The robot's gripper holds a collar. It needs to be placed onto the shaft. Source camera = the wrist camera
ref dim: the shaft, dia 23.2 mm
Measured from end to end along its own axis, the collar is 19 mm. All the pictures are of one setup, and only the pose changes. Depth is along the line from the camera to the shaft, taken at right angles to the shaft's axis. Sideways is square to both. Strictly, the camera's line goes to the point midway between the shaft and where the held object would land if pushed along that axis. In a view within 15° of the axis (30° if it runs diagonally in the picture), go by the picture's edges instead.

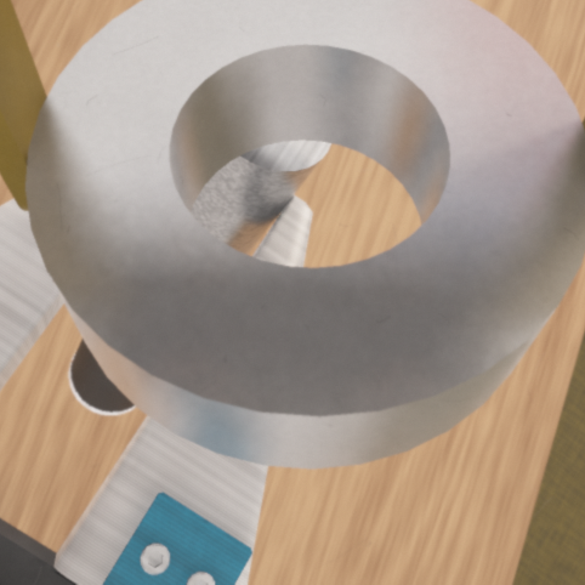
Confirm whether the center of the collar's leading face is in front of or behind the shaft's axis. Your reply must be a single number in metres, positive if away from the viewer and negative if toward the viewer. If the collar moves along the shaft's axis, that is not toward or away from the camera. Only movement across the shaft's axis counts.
-0.0266
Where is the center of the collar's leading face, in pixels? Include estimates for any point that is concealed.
[304, 233]
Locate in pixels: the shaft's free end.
[271, 112]
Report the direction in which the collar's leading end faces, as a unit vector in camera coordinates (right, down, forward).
[0.00, 0.50, 0.87]
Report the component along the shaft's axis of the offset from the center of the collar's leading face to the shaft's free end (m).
0.0131

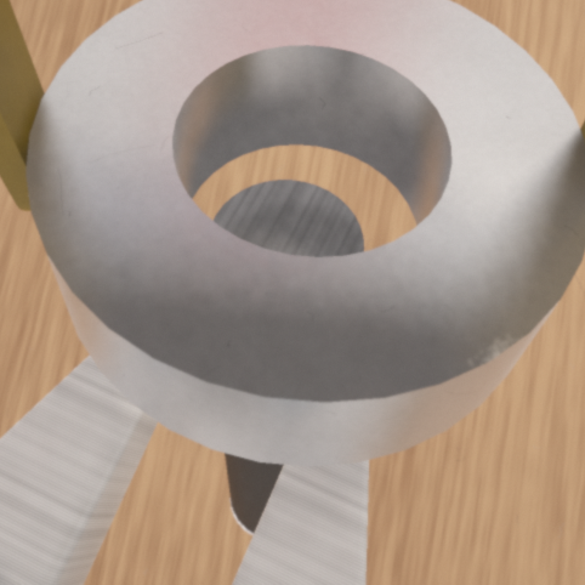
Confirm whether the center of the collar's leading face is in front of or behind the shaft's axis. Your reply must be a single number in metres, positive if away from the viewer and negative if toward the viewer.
-0.0040
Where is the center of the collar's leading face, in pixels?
[301, 234]
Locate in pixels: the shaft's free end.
[286, 242]
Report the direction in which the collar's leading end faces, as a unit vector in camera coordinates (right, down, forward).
[-0.04, 0.54, 0.84]
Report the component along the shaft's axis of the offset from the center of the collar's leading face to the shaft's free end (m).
0.0083

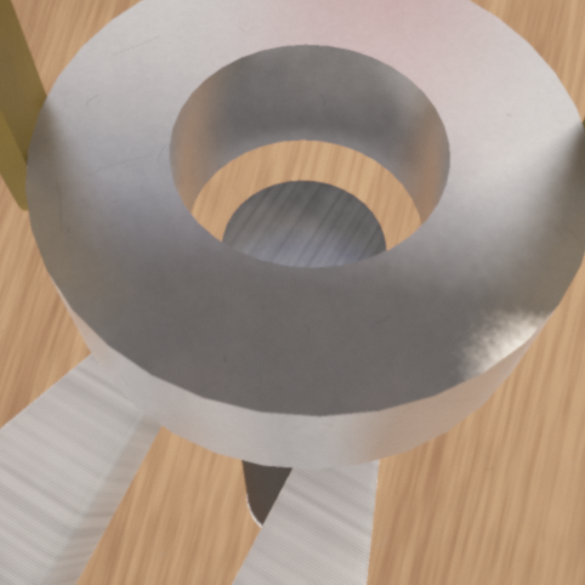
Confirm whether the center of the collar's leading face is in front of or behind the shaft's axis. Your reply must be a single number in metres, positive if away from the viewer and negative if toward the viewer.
0.0000
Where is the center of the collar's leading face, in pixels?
[304, 233]
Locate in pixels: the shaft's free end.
[303, 247]
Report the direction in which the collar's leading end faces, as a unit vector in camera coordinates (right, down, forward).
[0.00, 0.50, 0.87]
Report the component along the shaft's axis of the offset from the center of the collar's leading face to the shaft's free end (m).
0.0037

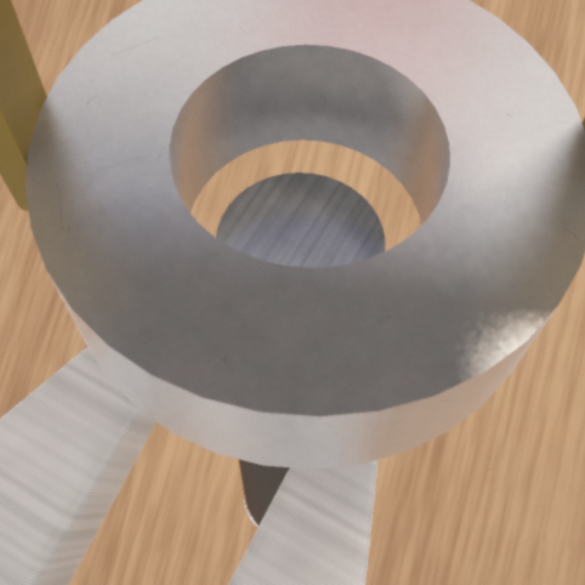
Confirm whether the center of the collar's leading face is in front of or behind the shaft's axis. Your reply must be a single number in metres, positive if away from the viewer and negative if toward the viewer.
0.0009
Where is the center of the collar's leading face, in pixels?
[304, 233]
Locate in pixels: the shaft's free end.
[300, 241]
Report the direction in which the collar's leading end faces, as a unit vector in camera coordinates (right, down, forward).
[0.00, 0.50, 0.87]
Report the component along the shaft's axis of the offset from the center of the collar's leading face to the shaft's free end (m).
0.0006

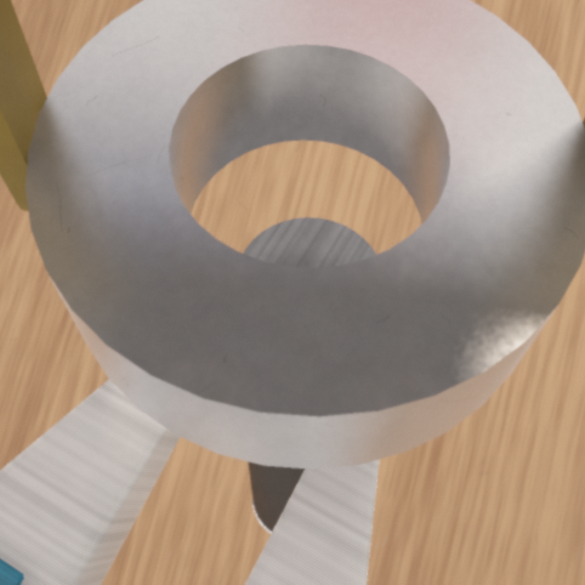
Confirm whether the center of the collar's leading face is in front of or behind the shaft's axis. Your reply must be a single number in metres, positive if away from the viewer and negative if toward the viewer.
-0.0018
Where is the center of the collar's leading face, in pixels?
[305, 233]
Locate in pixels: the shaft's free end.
[310, 279]
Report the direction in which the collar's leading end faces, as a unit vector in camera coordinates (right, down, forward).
[0.01, 0.50, 0.87]
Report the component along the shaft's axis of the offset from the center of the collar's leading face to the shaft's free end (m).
0.0161

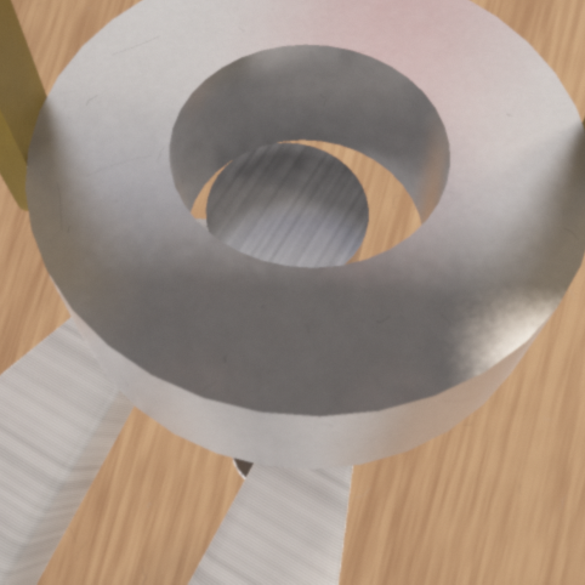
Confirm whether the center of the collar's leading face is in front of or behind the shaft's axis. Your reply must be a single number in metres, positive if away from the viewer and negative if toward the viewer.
-0.0050
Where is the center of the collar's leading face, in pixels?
[304, 233]
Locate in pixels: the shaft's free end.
[287, 209]
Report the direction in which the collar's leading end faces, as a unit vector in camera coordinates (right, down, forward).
[0.00, 0.50, 0.87]
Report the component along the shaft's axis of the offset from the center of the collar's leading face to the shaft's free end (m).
0.0025

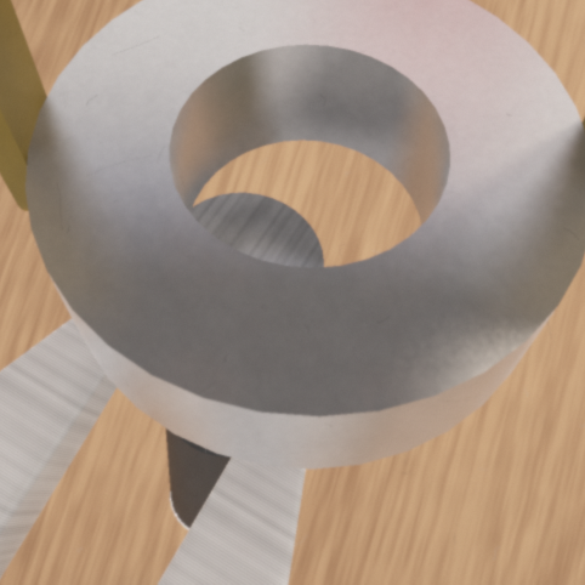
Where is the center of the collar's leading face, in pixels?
[304, 233]
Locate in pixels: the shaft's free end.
[244, 258]
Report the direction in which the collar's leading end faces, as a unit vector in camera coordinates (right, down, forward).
[0.00, 0.50, 0.87]
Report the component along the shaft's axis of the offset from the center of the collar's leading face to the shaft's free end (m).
0.0081
